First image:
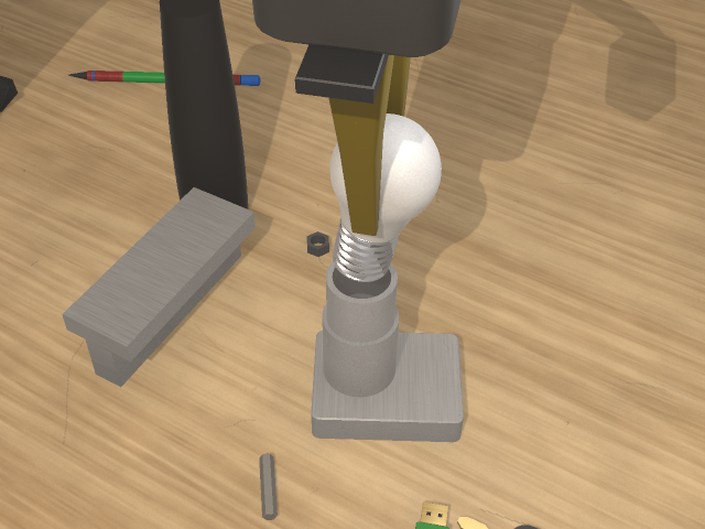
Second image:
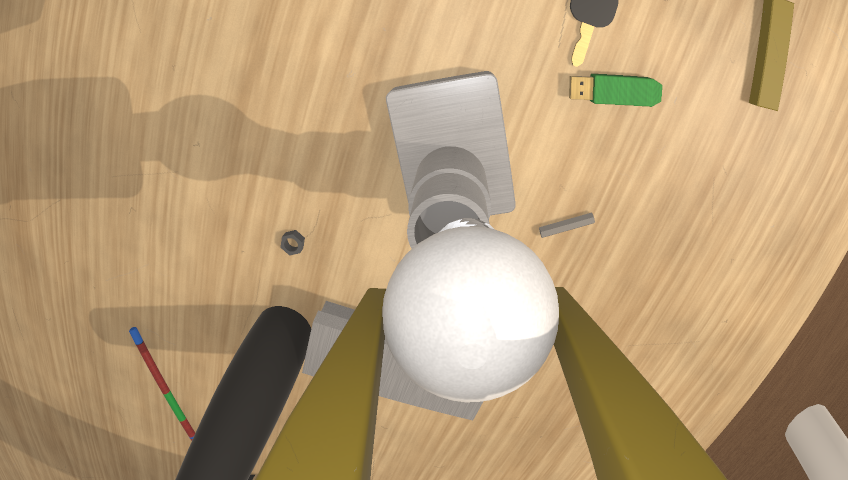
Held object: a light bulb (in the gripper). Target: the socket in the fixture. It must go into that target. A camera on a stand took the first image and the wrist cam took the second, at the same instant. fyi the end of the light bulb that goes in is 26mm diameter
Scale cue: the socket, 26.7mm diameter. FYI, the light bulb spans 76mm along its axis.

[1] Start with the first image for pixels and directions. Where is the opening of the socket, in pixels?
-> (361,276)
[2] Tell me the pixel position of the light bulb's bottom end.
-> (360,261)
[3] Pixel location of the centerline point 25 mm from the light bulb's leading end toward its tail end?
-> (371,221)
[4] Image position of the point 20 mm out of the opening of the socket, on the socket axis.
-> (362,245)
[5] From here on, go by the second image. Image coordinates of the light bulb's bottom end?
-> (467,251)
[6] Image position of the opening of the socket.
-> (448,233)
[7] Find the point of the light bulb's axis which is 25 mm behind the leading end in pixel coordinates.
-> (468,275)
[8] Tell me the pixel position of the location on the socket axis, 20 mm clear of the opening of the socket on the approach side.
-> (447,256)
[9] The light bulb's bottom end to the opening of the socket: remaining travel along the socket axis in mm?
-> 17 mm
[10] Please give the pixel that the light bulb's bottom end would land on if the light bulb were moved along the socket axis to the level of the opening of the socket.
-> (466,232)
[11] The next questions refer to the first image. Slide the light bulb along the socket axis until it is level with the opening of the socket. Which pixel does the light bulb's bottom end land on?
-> (360,288)
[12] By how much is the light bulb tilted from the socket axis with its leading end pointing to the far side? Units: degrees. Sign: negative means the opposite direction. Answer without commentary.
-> +1.3
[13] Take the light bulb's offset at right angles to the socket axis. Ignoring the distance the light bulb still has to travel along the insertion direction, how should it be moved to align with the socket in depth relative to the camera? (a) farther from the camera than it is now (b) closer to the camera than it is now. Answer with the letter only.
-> a
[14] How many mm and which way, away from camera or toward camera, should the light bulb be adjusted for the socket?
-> 7 mm away from the camera.
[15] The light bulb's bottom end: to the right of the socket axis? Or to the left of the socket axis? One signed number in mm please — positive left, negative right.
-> +1
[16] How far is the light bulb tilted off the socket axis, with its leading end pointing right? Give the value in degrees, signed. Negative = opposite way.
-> -9.5
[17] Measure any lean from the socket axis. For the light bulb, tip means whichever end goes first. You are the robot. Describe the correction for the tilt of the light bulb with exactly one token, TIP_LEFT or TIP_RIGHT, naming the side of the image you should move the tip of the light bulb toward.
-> TIP_RIGHT
